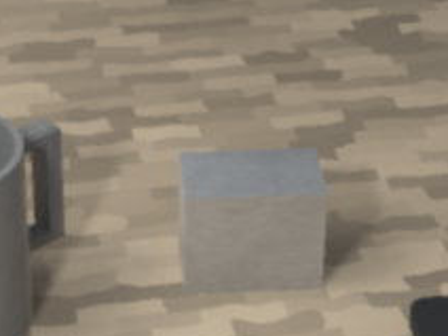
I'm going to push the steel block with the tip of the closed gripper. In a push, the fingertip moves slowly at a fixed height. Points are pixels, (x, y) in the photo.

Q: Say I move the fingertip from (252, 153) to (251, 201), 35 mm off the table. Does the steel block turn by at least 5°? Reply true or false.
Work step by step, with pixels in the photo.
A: In the photo, it goes mostly down.
The center of mass is at (250, 220). Projected to the push's height, it's at (250, 208).
The push's line passes through the center of mass.
Pushing down, through the center of mass, slides it with almost no turn.
Answer: false
